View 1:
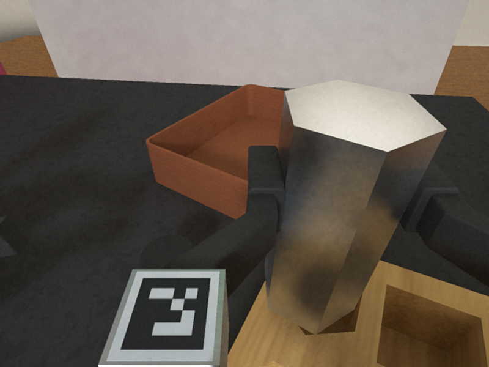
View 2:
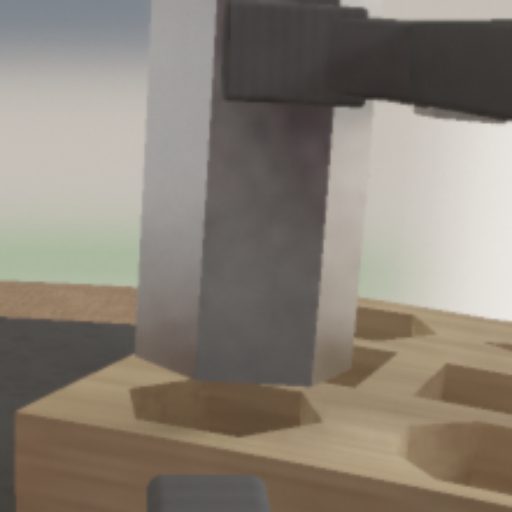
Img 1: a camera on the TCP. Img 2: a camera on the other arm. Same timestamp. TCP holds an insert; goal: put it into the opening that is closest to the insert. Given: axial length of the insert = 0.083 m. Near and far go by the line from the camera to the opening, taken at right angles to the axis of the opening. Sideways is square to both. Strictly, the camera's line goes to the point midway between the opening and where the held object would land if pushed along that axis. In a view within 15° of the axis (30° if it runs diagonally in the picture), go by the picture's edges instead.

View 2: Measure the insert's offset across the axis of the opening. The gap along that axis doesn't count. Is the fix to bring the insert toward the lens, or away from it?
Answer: Away from the lens, 7 mm.
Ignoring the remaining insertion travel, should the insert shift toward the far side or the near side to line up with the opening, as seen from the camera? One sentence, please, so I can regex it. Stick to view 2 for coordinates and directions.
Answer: It should shift toward the far side.
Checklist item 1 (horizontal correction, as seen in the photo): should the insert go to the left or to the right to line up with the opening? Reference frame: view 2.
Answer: Left
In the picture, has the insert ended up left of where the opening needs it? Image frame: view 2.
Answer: No
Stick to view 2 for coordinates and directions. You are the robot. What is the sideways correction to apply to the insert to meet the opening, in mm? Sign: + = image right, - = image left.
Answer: -3 mm
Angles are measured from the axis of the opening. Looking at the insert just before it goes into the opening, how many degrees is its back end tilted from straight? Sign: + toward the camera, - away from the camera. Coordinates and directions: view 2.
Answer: -3°
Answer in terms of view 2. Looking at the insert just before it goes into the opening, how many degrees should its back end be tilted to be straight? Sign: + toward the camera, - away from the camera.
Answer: +3°
